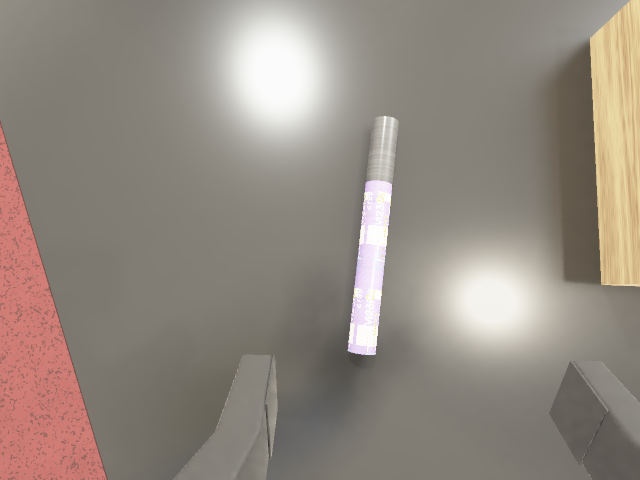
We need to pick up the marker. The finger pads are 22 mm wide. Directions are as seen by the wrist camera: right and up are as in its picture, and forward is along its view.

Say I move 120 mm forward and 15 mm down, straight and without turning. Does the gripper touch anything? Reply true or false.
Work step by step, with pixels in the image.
Path of the gripper's tip: (417, 385) to (369, 339)
Height above the table: 121 mm to 0 mm
After 115 mm, a finger hits the table at (283, 353).
Answer: true

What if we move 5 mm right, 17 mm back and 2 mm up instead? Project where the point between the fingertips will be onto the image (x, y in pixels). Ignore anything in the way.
(453, 400)

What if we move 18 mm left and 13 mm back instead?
(363, 402)
